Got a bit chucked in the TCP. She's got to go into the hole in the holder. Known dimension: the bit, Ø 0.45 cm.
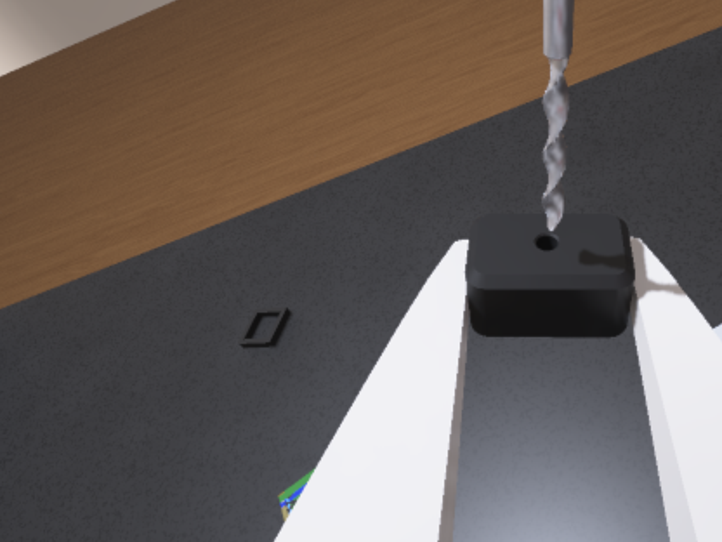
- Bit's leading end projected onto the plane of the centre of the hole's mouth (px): (551, 254)
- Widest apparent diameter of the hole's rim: 22 px
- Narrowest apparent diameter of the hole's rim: 15 px
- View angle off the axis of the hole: 45 degrees
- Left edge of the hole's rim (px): (535, 241)
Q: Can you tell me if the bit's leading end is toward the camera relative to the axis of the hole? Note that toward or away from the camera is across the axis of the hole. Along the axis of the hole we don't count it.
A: Yes
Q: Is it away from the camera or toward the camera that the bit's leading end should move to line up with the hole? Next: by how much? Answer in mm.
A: 3.8 mm away
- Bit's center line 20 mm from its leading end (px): (554, 143)
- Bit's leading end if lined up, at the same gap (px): (547, 210)
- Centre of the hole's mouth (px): (546, 241)
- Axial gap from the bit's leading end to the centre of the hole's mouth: 9.1 mm
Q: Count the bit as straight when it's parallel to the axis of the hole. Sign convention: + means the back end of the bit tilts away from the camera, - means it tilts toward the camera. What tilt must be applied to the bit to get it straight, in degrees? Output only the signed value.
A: +2
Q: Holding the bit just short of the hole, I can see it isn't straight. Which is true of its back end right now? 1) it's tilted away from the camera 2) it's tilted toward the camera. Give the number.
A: 2
